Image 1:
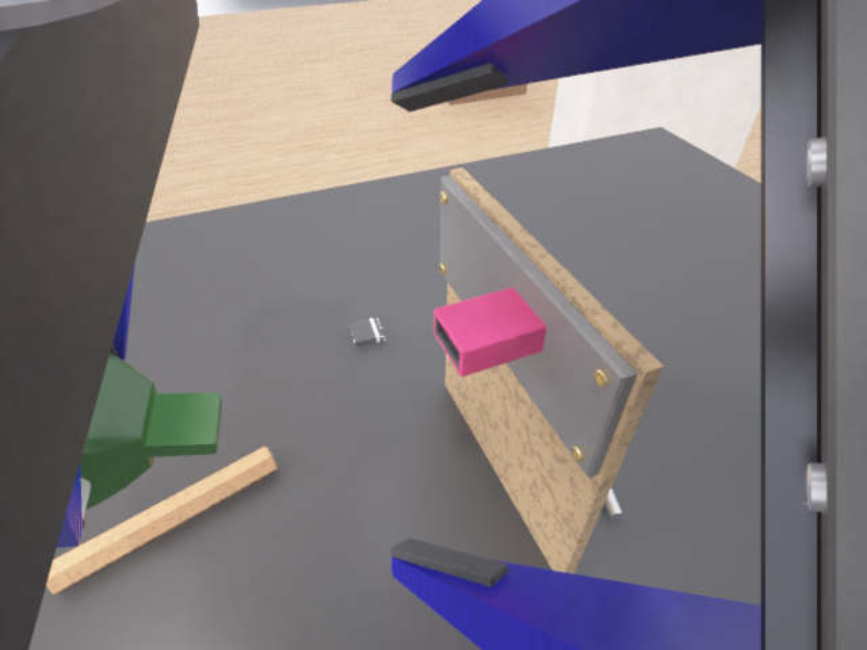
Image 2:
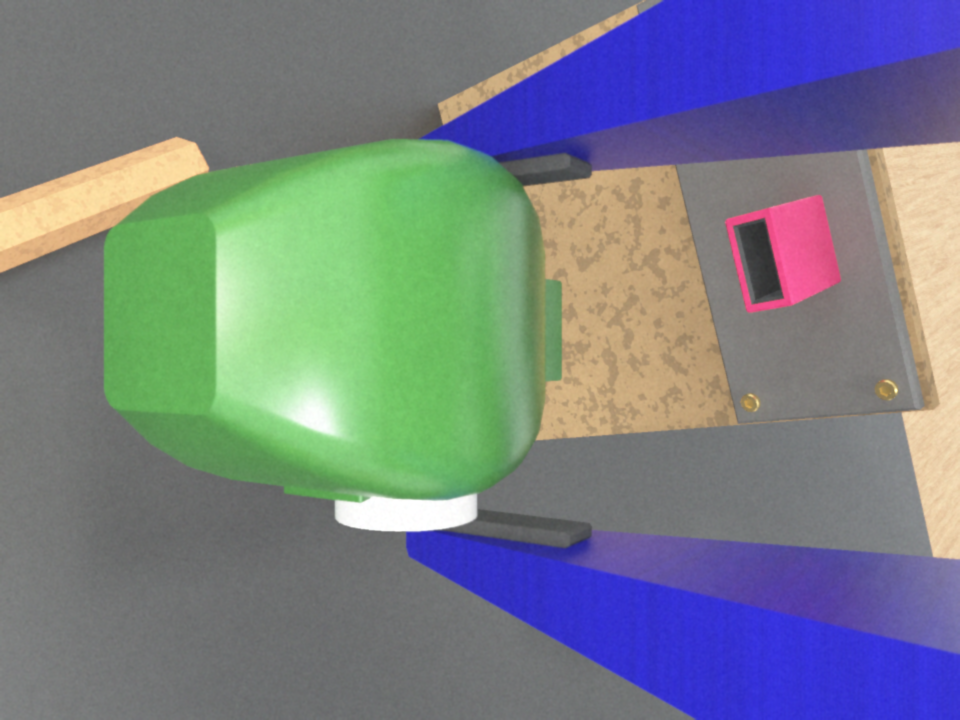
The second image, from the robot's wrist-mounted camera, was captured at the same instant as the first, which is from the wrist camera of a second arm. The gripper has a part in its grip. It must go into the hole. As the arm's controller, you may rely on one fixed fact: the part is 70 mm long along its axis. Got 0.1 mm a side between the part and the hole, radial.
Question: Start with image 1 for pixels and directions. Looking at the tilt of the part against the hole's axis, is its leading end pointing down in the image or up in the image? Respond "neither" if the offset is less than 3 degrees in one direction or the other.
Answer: down
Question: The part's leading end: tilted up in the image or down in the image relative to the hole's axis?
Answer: down
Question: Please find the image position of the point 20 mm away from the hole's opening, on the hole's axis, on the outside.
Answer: [381, 362]
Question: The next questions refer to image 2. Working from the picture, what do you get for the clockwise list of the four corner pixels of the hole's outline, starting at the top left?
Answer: [736, 228], [762, 221], [780, 296], [753, 300]
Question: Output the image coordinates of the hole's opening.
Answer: [758, 261]
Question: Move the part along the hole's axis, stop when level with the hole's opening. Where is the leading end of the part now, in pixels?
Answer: [736, 264]
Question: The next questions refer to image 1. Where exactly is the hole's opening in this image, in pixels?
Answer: [447, 342]
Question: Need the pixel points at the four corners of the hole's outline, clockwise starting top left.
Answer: [436, 318], [458, 353], [458, 367], [436, 332]
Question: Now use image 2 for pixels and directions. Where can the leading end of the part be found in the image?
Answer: [547, 331]
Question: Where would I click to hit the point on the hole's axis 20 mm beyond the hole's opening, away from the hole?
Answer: [711, 278]
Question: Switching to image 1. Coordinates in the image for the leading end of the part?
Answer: [218, 422]
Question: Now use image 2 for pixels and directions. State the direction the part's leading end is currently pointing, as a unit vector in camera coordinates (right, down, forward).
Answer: [0.56, 0.00, 0.83]
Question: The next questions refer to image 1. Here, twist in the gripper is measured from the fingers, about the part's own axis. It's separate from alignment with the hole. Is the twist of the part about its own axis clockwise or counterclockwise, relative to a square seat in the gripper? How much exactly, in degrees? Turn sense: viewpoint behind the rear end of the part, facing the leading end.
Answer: 0 degrees
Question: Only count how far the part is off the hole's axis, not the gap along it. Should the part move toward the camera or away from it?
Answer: toward
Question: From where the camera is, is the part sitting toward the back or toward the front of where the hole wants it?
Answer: back
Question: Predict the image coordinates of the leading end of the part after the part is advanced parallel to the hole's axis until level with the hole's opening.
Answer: [446, 353]
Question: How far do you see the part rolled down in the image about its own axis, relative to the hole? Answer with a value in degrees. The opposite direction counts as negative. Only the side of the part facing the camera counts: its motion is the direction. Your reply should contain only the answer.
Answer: 9
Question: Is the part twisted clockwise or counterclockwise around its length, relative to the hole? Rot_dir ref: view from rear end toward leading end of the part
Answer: clockwise
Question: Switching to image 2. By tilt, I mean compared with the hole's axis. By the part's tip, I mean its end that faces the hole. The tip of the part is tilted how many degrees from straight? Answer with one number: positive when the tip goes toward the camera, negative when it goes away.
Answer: -13°
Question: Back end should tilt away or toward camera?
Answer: away
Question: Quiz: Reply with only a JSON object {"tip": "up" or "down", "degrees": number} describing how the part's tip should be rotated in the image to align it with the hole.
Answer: {"tip": "up", "degrees": 10}
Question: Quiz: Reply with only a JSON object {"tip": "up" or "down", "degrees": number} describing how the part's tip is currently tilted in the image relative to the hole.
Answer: {"tip": "down", "degrees": 10}
